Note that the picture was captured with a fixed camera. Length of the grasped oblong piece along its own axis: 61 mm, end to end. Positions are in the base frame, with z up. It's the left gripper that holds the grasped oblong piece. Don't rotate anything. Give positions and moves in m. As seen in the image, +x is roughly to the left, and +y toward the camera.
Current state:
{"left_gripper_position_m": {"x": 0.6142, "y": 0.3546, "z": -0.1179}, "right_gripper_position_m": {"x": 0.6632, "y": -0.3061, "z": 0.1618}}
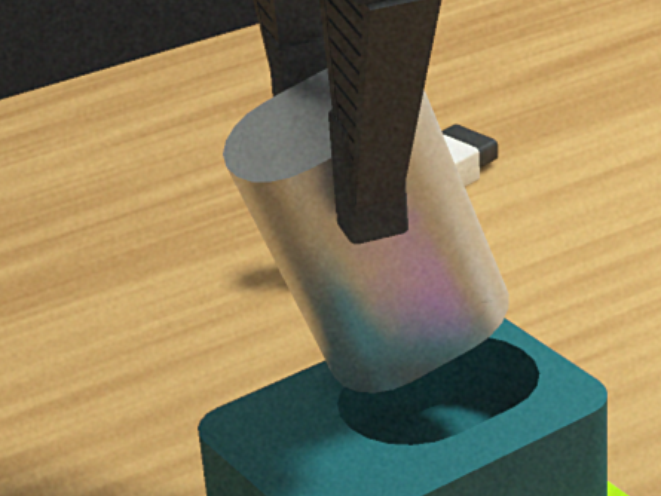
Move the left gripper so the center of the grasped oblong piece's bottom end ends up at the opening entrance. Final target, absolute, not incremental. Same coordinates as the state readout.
{"x": 0.6109, "y": 0.3642, "z": -0.1273}
